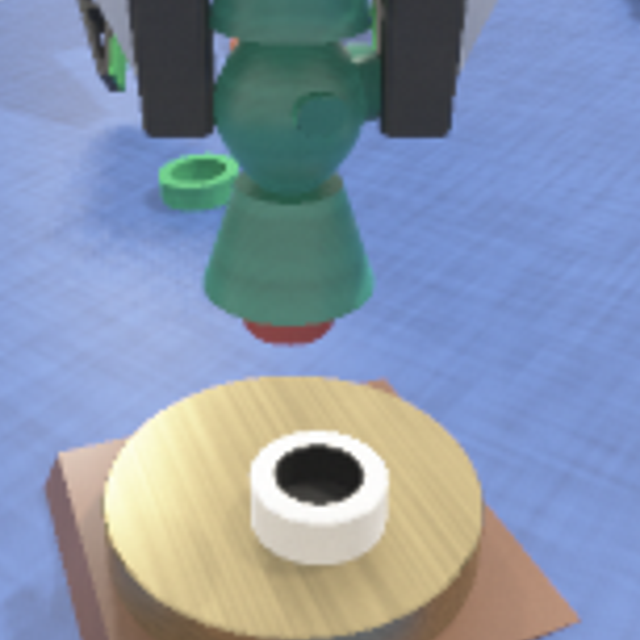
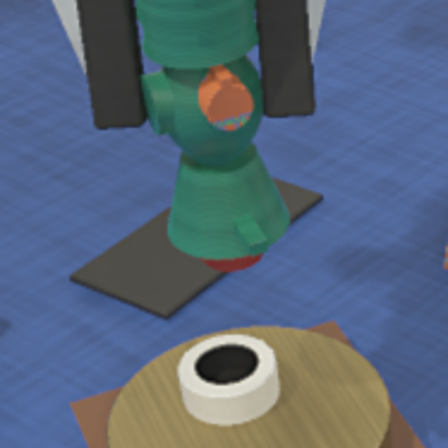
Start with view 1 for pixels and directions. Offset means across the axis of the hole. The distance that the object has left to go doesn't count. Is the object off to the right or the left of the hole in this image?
The left
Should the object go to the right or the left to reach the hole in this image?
The right
